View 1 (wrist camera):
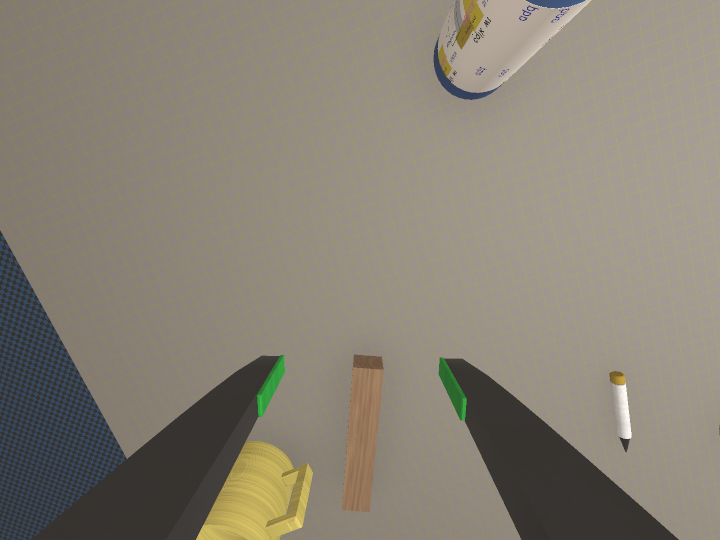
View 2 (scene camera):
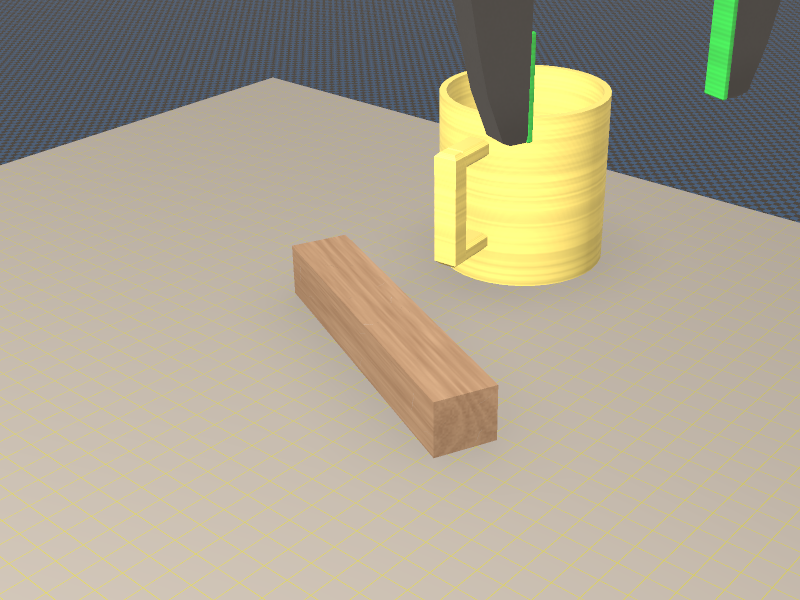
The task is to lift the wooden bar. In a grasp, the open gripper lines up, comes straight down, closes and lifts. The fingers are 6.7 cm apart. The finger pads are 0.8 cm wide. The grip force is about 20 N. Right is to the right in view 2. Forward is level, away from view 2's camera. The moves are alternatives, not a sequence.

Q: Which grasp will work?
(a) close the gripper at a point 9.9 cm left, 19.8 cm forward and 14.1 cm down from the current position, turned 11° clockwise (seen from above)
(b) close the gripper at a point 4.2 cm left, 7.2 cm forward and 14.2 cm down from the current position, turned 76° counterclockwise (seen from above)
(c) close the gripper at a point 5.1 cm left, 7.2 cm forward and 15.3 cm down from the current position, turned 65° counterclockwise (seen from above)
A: (a)

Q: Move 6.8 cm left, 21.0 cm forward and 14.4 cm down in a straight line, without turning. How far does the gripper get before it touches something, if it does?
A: About 21.5 cm

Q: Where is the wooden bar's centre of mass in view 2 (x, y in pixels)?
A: (384, 333)

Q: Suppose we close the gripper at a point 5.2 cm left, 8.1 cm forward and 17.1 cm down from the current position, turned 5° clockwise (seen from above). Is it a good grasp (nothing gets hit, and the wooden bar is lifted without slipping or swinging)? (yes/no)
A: no

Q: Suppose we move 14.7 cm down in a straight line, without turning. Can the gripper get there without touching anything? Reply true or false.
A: true

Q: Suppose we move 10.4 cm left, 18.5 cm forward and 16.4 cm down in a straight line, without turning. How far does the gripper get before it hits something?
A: About 22.1 cm
